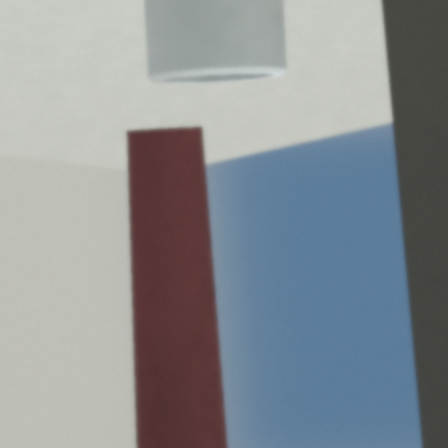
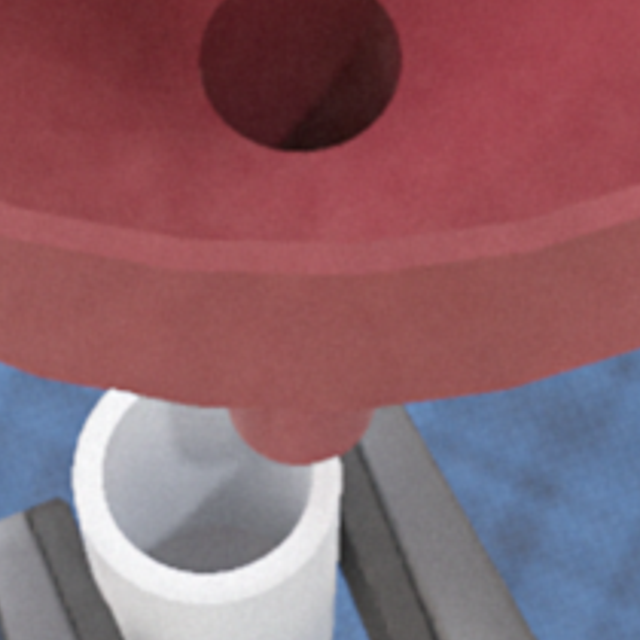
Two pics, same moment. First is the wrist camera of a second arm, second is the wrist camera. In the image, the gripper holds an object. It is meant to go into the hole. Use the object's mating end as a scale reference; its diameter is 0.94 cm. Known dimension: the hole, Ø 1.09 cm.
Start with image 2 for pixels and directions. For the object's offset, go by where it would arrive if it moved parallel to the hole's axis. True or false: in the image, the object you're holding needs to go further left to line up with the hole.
True
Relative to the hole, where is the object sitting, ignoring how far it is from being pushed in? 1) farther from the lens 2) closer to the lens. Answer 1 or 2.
1
